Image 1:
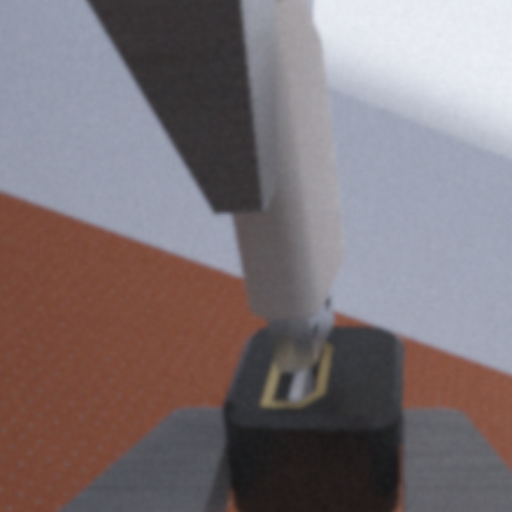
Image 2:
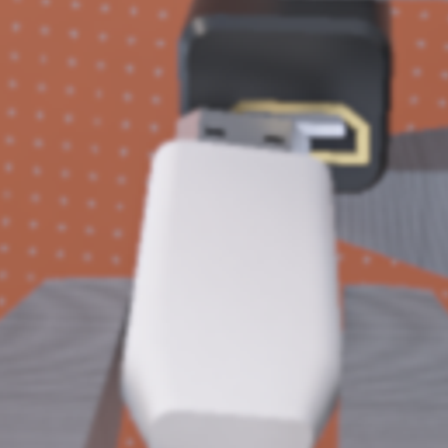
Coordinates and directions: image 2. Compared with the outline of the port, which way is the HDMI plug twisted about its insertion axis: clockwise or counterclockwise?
It's twisted clockwise.

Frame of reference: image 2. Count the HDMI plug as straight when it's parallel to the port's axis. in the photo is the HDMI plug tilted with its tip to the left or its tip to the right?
left

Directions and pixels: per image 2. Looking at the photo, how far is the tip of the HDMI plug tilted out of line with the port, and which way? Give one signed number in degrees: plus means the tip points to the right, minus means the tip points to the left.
-4°

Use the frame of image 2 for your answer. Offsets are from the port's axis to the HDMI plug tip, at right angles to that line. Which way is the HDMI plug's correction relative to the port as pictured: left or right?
Right

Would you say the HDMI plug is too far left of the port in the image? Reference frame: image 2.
Yes

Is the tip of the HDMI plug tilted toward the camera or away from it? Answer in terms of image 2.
toward

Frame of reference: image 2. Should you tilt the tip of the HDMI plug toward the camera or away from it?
away

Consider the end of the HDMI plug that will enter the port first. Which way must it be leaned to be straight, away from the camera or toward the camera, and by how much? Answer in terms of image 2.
Away from the camera, 4°
